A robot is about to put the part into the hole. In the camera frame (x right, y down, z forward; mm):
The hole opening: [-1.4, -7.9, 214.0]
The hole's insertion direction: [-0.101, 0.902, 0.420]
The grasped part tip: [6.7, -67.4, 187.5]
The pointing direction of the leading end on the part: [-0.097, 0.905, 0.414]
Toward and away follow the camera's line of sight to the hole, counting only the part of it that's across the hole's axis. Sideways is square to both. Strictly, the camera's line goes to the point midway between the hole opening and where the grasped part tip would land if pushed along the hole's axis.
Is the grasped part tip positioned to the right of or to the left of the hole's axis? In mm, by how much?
right, 1.5 mm

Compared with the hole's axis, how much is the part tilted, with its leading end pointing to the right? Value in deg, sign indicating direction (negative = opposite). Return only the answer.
0.2

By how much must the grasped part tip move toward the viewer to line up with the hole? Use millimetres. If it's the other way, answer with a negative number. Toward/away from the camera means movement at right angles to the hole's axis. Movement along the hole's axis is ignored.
1.1

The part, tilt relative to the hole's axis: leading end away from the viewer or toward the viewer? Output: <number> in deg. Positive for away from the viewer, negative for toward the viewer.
-0.4
